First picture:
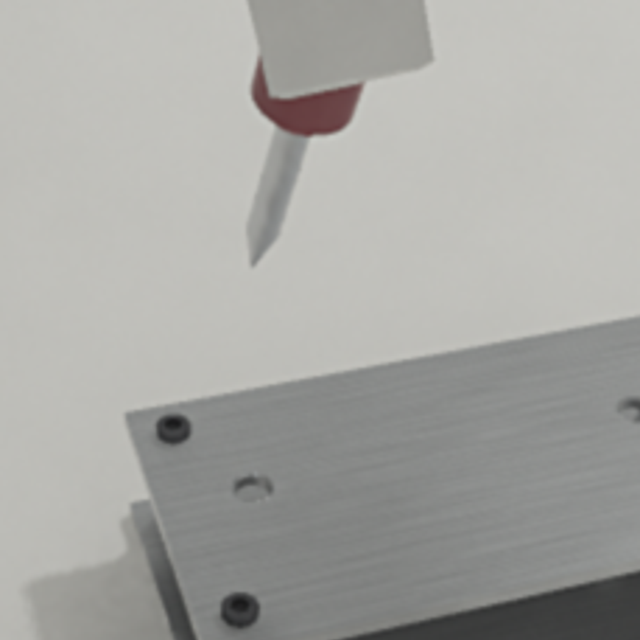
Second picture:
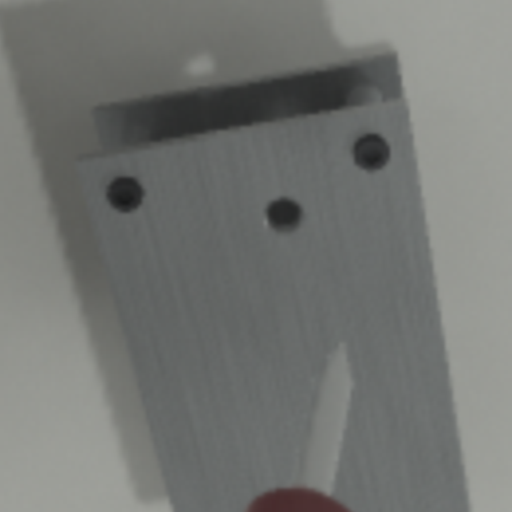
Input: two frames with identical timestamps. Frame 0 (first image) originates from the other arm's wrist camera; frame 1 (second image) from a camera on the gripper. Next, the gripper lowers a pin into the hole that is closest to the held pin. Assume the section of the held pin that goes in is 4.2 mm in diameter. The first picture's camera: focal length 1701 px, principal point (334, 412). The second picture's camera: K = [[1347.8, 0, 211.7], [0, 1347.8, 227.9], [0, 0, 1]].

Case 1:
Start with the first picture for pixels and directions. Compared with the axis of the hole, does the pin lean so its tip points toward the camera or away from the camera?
away
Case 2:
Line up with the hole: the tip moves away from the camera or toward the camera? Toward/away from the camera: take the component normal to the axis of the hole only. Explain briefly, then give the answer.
The first picture: tip at (252, 265), hole at (252, 487)
The second picture: tip at (340, 343), hole at (283, 216)
Let g be the gap along the axis, d the offset away from the first picture's camera, and s the offset to the right in the first picture
s ≈ -0.2 mm
In the first picture it looks 26.3 mm out along the axis: 0.7 g + 0.71 d = 26.3
In the second picture it looks 6.5 mm across the axis (right is positive): 1.0 d - 0.09 s = 6.5
Solving: g = 31.0 mm, d = 6.5 mm
=> toward
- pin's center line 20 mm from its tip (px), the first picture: (289, 143)
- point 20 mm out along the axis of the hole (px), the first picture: (253, 370)
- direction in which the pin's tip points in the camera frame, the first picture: [-0.24, 0.61, 0.76]
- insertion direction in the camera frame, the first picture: [-0.04, 0.73, 0.68]
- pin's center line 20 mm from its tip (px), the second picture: (313, 477)
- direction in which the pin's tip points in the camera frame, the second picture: [0.21, -0.61, 0.77]
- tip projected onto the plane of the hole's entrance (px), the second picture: (332, 219)
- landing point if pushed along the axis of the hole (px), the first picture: (251, 452)
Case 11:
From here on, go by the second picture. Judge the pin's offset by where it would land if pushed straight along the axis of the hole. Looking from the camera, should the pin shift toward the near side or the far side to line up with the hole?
Near side
